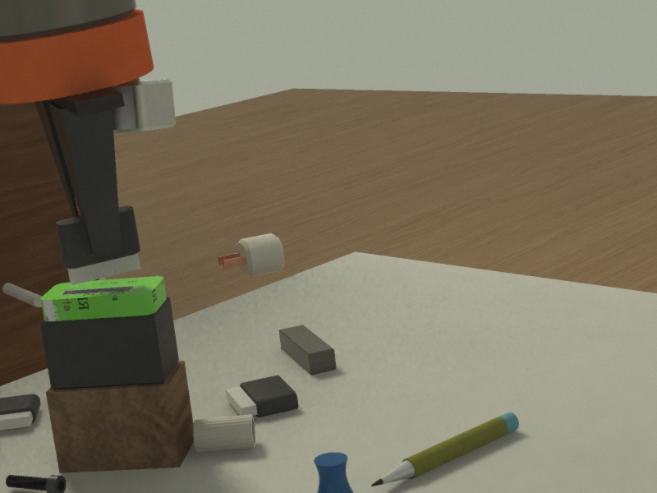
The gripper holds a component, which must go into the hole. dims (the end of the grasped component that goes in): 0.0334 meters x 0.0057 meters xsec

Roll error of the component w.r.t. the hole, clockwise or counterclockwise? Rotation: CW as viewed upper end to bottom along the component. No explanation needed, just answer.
counterclockwise

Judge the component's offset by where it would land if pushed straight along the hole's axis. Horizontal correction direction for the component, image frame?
left

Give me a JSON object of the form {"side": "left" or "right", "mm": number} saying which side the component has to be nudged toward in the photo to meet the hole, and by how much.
{"side": "left", "mm": 4.7}

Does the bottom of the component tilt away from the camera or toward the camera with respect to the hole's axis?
away

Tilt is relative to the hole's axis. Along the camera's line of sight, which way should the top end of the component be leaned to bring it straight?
Away from the camera

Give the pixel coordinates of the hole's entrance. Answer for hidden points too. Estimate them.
(97, 290)

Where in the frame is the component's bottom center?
(105, 275)

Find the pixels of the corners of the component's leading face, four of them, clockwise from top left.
(69, 282), (137, 265), (140, 268), (72, 285)

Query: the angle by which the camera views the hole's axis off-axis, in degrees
75.0°

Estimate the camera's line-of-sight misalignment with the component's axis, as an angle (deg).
72.0°

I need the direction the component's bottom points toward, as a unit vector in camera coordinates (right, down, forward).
[0.11, 0.94, 0.31]

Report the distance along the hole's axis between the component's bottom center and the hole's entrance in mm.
7.3 mm

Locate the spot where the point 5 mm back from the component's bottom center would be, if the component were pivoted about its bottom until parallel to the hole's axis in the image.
(103, 265)

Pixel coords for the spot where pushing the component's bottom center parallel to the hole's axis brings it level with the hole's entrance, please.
(107, 290)

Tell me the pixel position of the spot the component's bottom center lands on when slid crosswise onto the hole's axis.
(95, 275)
